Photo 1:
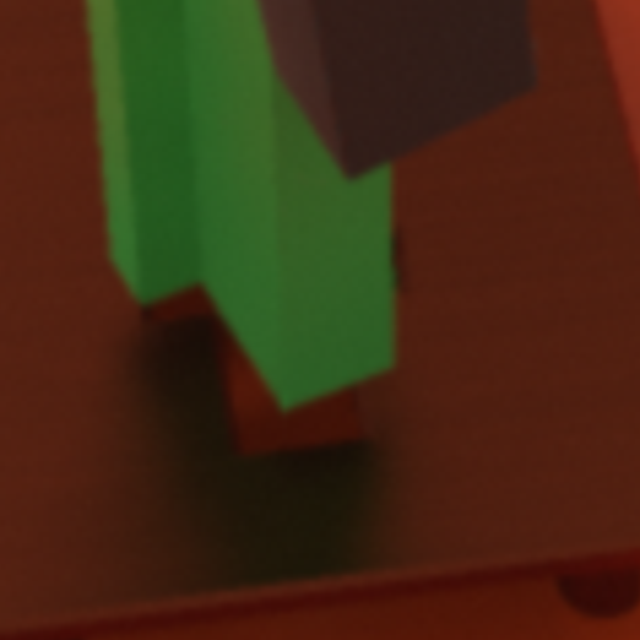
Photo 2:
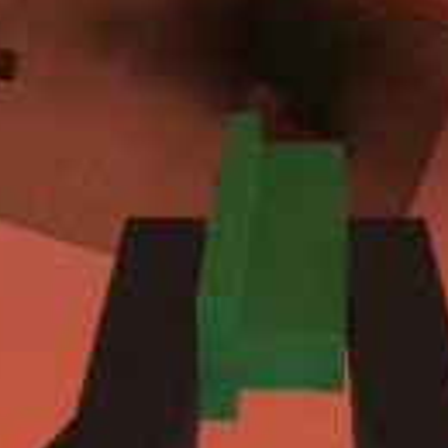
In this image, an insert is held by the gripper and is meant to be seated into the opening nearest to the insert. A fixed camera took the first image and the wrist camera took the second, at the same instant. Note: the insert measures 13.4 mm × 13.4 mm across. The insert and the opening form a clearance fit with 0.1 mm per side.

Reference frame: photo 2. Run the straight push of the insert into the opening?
Not yet. Roll the insert 18° clockwise, as seen from its rear end. Then guide it straight in.

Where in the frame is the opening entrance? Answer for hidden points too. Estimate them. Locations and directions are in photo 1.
x=284, y=340

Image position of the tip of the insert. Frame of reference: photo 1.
x=281, y=300

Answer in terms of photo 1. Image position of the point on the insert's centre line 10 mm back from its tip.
x=276, y=169

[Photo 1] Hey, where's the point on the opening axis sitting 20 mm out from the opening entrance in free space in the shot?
x=271, y=76

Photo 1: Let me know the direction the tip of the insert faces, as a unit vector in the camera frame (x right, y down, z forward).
[0.02, 0.56, 0.83]

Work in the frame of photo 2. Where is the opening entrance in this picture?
x=288, y=154

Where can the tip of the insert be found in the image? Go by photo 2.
x=287, y=167

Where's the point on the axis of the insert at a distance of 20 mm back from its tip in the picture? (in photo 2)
x=281, y=245

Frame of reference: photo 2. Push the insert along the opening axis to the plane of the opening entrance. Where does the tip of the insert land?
x=288, y=155

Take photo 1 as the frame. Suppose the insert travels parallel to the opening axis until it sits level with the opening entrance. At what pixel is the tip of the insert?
x=283, y=340
